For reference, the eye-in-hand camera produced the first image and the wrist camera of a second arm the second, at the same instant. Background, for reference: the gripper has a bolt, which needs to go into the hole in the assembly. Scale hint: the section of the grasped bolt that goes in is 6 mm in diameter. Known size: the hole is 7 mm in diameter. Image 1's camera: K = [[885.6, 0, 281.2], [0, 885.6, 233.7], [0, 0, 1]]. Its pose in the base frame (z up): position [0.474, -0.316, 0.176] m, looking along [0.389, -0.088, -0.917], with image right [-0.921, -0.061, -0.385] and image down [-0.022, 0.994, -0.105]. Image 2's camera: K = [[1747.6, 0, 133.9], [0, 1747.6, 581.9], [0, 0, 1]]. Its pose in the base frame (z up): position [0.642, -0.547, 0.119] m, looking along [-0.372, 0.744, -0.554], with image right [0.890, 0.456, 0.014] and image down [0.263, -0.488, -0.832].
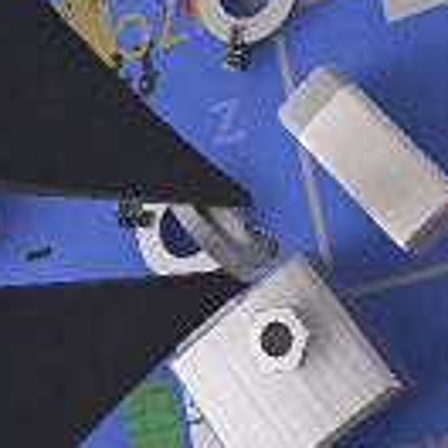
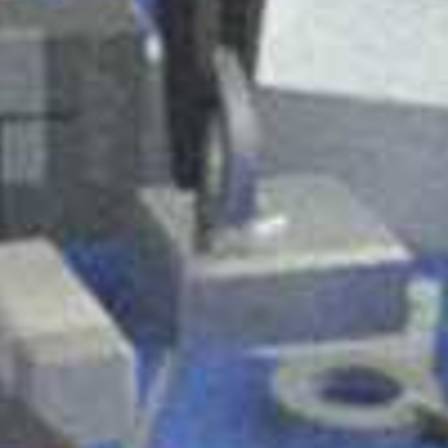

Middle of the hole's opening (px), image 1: (276, 339)
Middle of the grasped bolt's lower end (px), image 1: (267, 253)
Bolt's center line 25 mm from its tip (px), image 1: (194, 209)
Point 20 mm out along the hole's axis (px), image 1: (230, 339)
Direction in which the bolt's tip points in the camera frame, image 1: [0.48, 0.32, 0.82]
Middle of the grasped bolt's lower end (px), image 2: (211, 246)
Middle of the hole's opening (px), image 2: (240, 212)
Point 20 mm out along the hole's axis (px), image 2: (246, 84)
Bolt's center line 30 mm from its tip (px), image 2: (225, 64)
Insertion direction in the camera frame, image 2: [-0.01, 0.83, 0.55]
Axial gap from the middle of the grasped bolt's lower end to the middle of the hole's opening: 1.0 mm
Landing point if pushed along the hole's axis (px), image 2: (210, 252)
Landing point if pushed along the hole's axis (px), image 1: (269, 253)
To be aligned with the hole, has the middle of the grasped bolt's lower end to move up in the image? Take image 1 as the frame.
No
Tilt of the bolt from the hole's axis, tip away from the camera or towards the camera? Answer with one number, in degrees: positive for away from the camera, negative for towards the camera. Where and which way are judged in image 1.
-8
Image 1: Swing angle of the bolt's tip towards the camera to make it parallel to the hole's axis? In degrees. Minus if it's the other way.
-8
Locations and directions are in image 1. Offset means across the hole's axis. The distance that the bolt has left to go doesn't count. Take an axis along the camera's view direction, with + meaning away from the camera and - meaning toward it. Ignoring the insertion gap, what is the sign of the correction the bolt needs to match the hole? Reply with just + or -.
-
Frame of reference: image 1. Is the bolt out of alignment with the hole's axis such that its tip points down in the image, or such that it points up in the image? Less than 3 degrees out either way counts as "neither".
Down
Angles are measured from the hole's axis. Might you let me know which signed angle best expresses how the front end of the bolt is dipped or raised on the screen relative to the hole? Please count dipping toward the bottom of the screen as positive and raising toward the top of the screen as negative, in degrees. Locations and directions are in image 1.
+12°
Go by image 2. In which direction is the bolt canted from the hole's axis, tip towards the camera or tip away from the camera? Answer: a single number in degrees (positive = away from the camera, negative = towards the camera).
15
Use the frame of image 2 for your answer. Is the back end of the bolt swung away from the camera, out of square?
No
